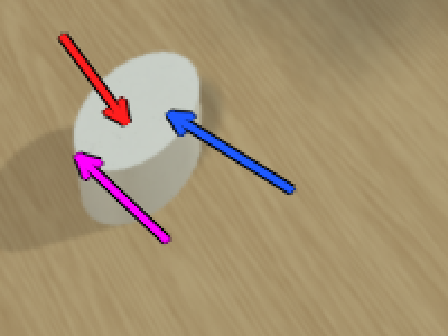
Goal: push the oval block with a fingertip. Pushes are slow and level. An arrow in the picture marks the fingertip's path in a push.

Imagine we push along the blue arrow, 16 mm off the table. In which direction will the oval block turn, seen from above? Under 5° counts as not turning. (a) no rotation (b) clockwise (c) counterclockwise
c

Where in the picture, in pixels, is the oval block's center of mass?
(139, 136)

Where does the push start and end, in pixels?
From (290, 189) to (171, 114)
